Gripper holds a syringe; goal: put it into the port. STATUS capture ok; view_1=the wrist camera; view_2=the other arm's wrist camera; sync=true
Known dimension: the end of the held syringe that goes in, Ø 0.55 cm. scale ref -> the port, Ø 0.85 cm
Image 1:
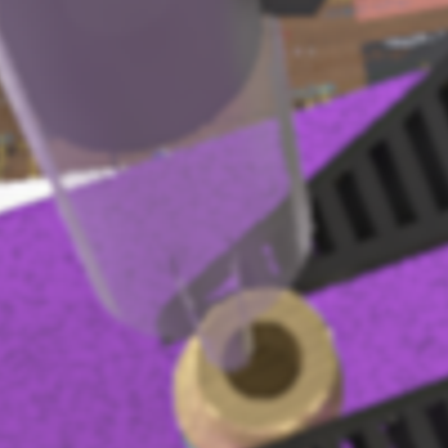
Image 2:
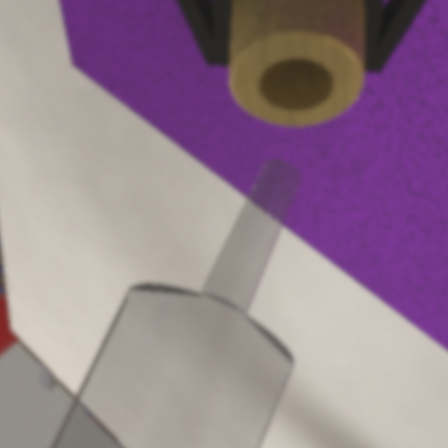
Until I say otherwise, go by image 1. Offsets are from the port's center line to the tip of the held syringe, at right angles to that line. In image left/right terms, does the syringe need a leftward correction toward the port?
No
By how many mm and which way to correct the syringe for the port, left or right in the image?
3 mm right
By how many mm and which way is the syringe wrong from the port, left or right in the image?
3 mm left
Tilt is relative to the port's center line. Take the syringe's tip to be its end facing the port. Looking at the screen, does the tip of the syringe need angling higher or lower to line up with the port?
Higher
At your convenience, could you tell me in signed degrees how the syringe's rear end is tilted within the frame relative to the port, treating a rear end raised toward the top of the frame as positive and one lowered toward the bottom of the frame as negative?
+18.7°
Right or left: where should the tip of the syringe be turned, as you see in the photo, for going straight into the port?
left
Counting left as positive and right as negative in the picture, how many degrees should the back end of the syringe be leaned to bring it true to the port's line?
-7.7°
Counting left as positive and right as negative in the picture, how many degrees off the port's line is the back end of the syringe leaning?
7.7°
